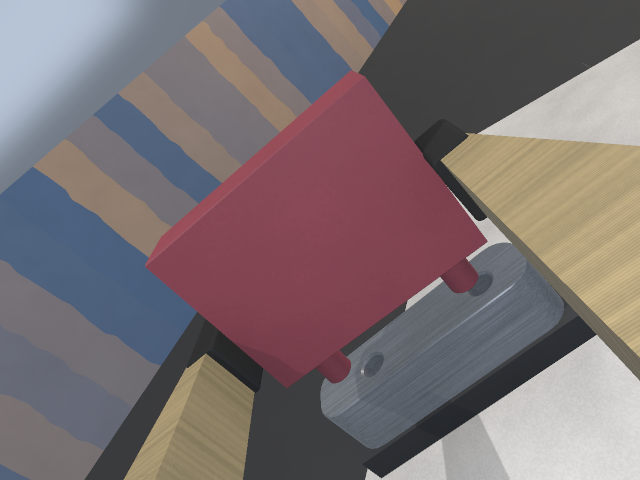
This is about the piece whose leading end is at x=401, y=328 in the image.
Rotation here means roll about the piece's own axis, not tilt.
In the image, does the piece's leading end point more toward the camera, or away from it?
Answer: away
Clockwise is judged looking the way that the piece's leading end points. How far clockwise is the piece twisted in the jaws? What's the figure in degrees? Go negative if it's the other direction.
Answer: -3
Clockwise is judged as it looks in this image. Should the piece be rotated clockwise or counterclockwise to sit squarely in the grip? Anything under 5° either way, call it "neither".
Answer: neither
